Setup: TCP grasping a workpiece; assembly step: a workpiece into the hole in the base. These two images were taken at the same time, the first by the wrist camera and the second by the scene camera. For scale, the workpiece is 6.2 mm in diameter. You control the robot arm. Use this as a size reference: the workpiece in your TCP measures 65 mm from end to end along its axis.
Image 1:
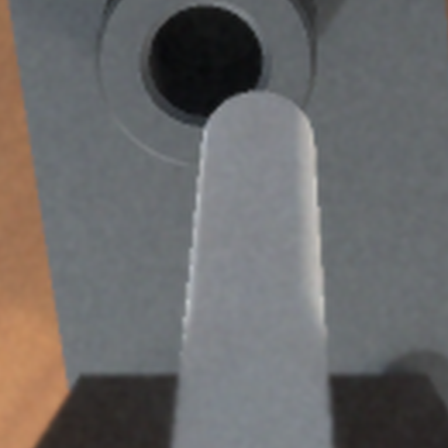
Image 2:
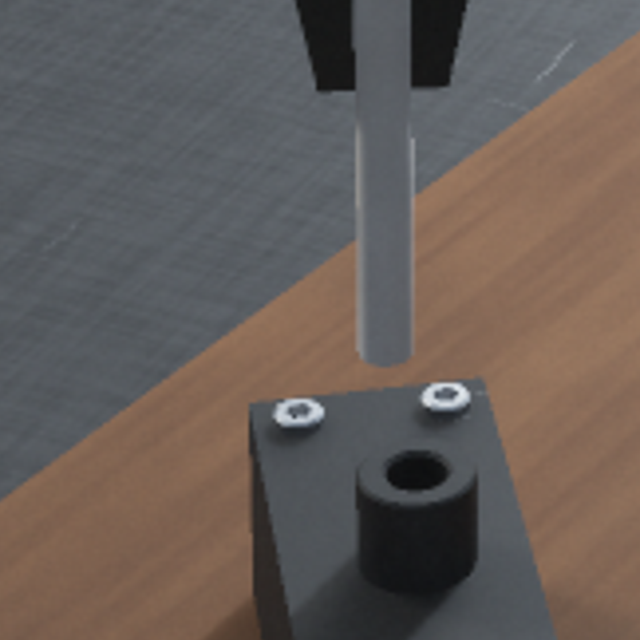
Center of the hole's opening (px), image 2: [416, 470]
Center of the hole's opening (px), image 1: [205, 63]
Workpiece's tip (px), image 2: [385, 351]
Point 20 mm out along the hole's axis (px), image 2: [415, 322]

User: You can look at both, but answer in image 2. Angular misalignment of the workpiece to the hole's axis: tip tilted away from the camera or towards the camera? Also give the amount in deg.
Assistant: 0.0 degrees

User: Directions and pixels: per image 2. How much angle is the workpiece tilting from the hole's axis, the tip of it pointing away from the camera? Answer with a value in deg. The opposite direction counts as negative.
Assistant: 0.0
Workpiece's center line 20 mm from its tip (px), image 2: [384, 199]
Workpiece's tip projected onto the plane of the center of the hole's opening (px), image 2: [387, 470]
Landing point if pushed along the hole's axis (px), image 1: [259, 69]
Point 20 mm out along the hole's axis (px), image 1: [195, 159]
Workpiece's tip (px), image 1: [258, 145]
